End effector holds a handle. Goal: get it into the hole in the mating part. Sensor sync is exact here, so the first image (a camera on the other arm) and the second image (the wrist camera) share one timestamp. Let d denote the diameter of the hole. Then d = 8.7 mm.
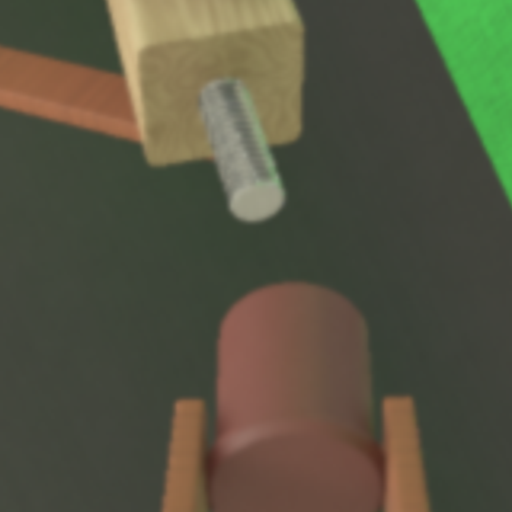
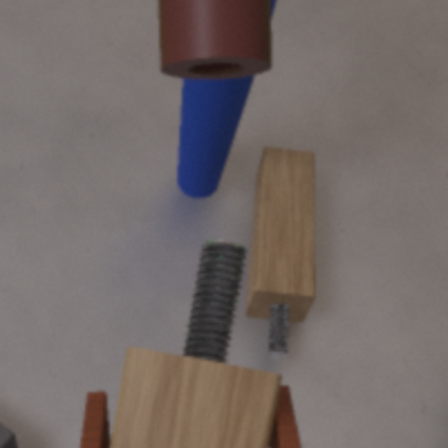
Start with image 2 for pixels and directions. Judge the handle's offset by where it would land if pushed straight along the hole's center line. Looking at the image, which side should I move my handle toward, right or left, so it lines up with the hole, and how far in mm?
Left, 1 mm
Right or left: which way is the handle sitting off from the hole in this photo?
right
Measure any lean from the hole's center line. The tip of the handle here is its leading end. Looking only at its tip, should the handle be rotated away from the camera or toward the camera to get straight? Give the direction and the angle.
Toward the camera, 15°
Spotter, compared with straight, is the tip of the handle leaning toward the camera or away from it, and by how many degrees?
Away from the camera, 15°
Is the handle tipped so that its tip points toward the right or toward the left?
Its tip points toward the right.
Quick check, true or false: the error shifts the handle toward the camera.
True
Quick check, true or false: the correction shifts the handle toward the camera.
False
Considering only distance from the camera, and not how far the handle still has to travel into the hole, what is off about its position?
It is too close to the camera
